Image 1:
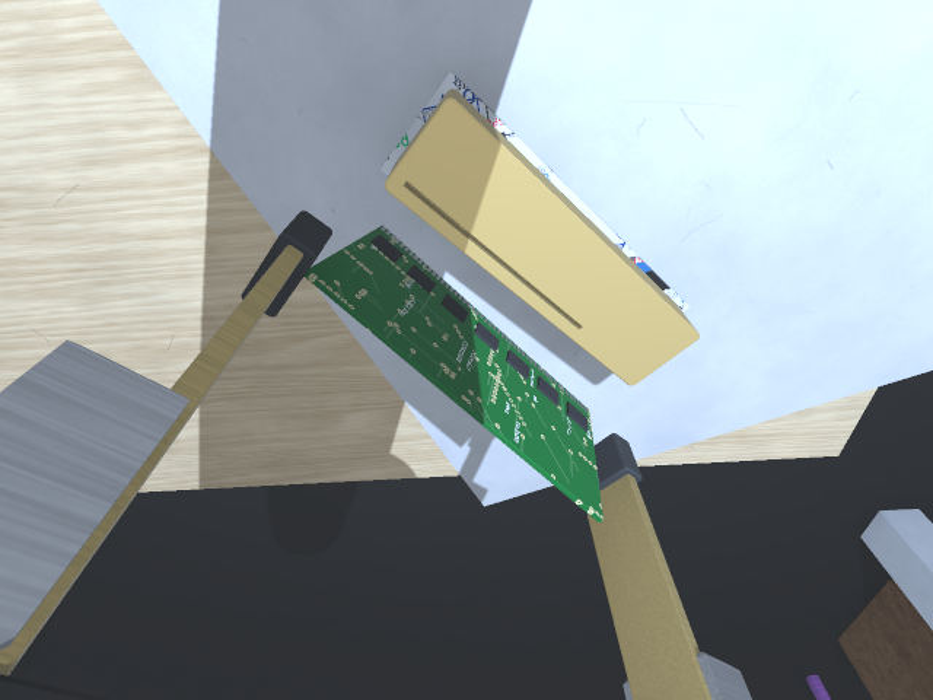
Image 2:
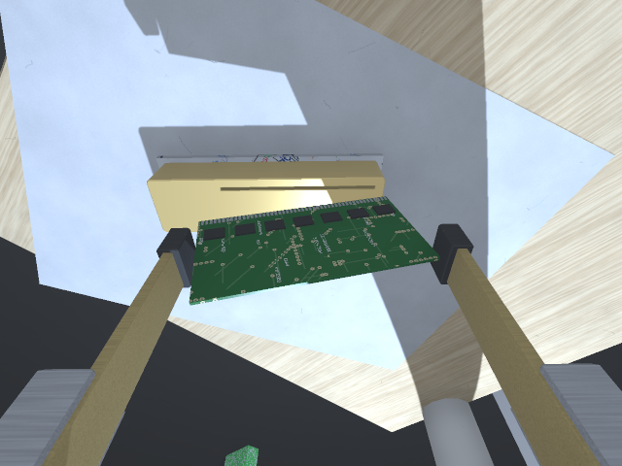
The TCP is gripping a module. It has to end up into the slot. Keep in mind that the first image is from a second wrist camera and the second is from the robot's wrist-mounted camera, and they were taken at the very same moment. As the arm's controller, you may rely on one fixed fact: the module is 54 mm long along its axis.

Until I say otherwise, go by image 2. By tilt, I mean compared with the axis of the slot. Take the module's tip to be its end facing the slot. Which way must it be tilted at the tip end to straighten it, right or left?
right
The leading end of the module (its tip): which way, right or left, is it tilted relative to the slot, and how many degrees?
Left, 13°
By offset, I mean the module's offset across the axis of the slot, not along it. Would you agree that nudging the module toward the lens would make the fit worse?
Yes
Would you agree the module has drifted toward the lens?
Yes
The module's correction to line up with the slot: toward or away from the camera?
Away
